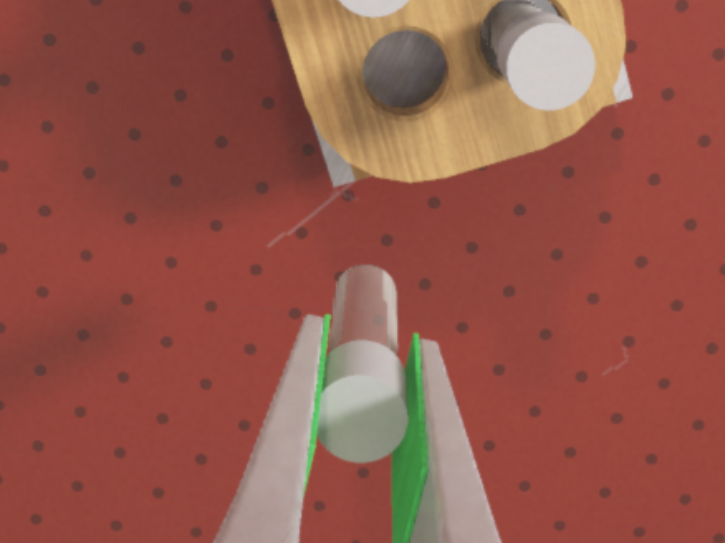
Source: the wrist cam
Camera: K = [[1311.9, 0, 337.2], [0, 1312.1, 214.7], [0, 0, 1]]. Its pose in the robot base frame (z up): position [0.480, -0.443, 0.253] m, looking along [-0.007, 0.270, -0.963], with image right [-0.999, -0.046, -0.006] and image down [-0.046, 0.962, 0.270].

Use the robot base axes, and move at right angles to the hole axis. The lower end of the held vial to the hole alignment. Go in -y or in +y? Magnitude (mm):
-y, 36.5 mm
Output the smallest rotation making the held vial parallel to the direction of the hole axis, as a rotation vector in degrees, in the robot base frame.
[0, -2, 0]
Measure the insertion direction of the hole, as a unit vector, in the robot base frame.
[0.00, 0.00, -1.00]
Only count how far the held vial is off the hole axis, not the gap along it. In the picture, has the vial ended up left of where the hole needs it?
Yes
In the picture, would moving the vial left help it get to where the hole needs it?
No
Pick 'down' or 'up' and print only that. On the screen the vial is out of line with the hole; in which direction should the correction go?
up
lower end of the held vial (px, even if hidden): (365, 291)
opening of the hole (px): (405, 74)
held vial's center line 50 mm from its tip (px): (360, 414)
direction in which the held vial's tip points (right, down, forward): [0.03, -0.26, 0.96]
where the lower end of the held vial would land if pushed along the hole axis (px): (365, 285)
